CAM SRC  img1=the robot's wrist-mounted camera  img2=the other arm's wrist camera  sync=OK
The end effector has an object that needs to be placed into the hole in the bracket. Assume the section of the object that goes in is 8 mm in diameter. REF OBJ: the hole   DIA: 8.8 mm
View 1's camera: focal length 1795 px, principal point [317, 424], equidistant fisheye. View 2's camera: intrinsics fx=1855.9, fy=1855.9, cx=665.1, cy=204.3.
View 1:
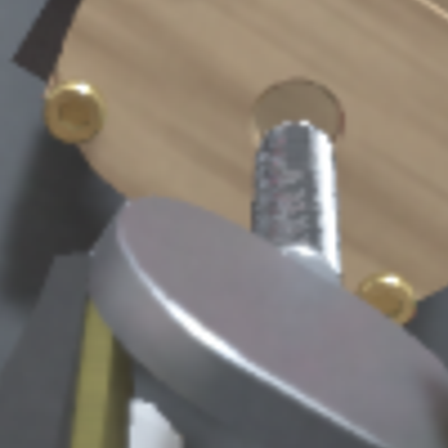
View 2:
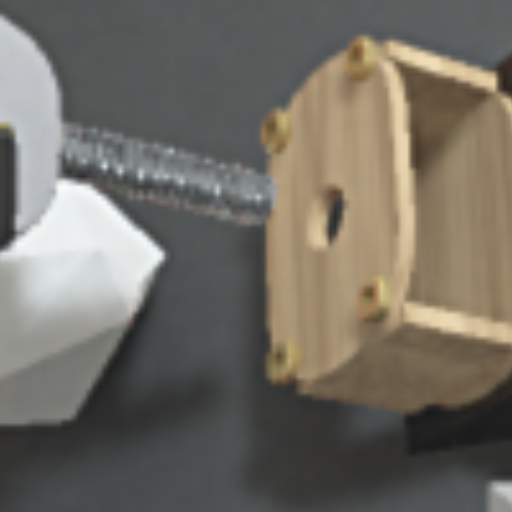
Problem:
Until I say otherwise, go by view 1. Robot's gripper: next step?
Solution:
It's lined up and straight, so guide it straight in.
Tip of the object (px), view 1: [295, 158]
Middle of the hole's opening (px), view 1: [297, 124]
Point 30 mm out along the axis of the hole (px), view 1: [295, 233]
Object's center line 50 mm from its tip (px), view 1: [293, 389]
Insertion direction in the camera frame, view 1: [-0.01, -0.47, 0.88]
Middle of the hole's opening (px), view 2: [325, 217]
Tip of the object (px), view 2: [263, 201]
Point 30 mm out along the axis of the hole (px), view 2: [136, 169]
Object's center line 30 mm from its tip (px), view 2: [65, 151]
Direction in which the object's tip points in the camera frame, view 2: [0.75, 0.22, 0.63]
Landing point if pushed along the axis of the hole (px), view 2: [325, 216]
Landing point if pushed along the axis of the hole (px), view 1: [295, 124]
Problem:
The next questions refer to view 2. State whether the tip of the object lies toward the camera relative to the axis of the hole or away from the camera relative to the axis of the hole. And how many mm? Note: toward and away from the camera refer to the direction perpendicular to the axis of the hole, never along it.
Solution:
Away, 0.1 mm
